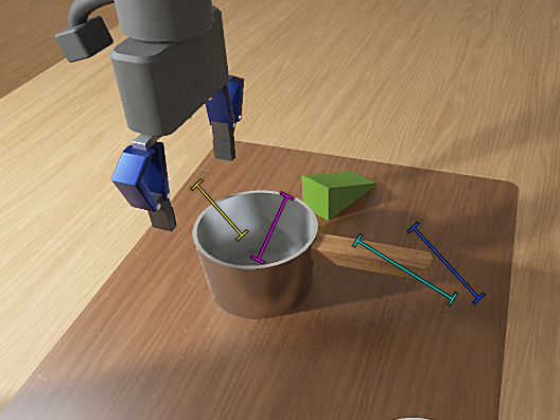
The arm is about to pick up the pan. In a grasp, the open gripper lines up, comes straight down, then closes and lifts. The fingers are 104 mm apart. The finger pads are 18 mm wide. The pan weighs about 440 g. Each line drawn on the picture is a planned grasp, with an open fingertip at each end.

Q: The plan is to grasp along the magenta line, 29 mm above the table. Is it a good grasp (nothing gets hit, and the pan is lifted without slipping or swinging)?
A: Yes
